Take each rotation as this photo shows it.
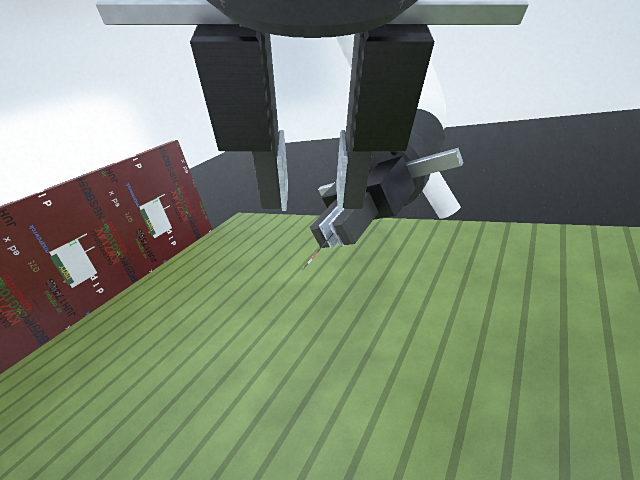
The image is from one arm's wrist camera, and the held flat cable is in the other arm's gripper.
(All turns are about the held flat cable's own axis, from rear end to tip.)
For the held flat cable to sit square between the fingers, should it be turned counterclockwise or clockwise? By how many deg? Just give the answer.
Clockwise, 29°
